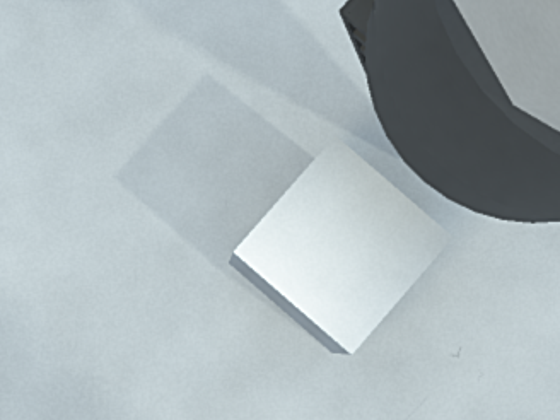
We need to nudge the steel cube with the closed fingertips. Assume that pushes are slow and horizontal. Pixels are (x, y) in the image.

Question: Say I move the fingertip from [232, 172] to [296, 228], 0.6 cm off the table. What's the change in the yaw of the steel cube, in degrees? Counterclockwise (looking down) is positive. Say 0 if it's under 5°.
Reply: 0
